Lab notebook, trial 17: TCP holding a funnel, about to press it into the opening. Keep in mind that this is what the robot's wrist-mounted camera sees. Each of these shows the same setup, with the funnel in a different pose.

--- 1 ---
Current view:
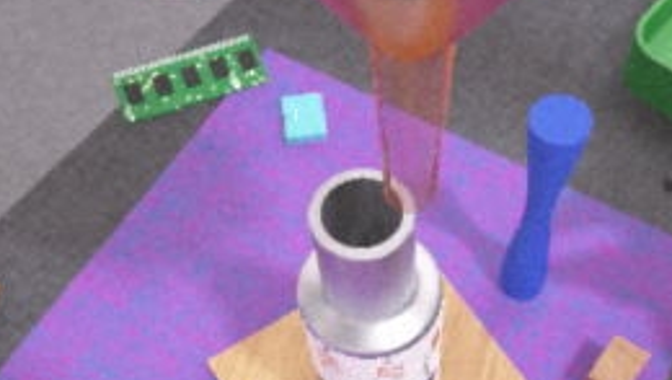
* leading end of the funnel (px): (410, 191)
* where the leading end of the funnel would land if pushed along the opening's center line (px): (411, 248)
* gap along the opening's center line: 24 mm

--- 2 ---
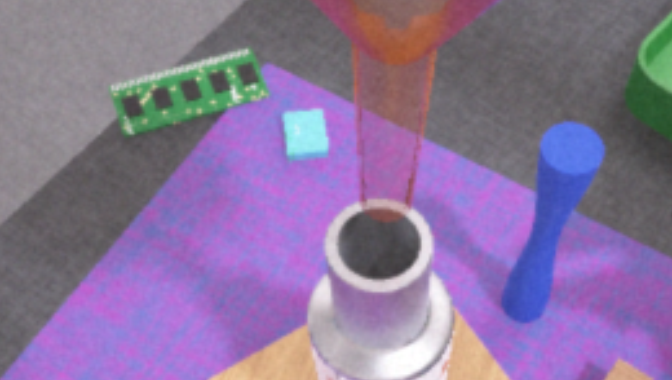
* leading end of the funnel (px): (386, 199)
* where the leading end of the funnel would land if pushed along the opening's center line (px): (386, 259)
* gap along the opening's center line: 25 mm

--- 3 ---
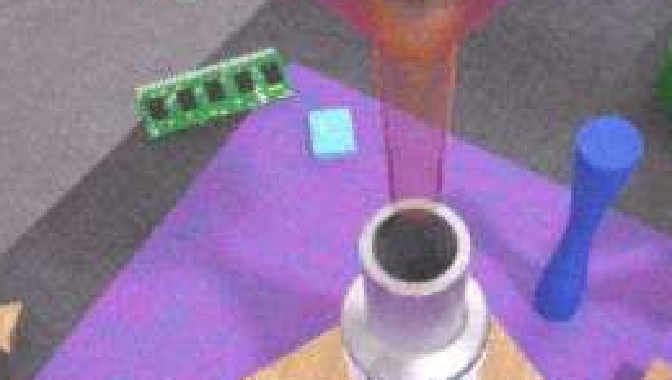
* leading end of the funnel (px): (415, 196)
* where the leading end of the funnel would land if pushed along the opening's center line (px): (415, 244)
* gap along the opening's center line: 20 mm

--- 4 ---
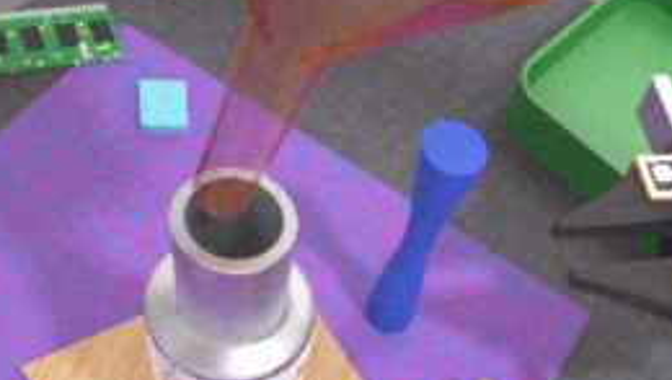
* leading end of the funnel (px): (219, 194)
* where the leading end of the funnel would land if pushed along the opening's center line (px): (219, 211)
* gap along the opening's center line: 6 mm

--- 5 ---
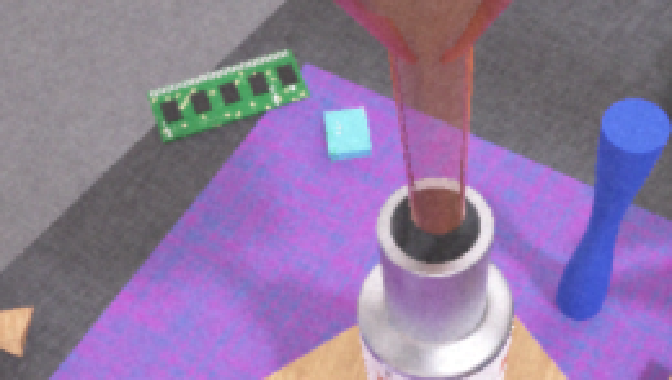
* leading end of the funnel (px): (438, 211)
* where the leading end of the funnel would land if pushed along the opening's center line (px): (438, 238)
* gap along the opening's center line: 10 mm

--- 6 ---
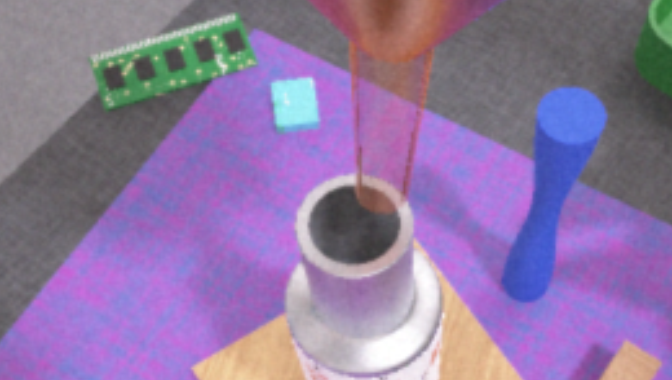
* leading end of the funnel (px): (382, 190)
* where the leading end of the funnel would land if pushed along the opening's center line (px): (383, 211)
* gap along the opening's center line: 8 mm

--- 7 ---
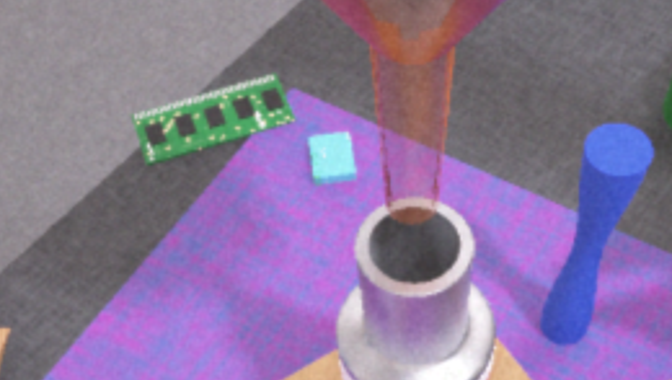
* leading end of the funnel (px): (411, 201)
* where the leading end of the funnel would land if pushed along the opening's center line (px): (412, 228)
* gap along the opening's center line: 10 mm

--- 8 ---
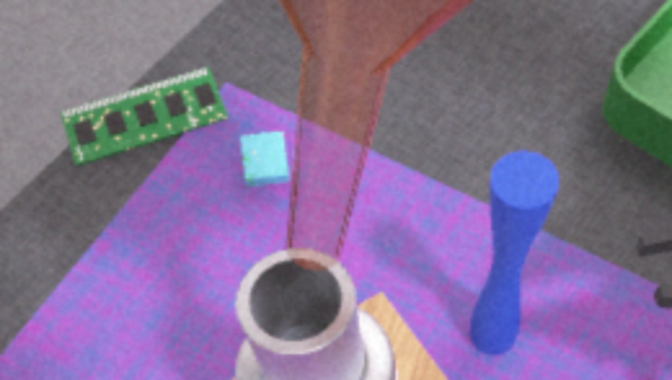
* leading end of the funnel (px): (313, 249)
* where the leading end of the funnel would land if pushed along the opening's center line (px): (322, 288)
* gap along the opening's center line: 17 mm
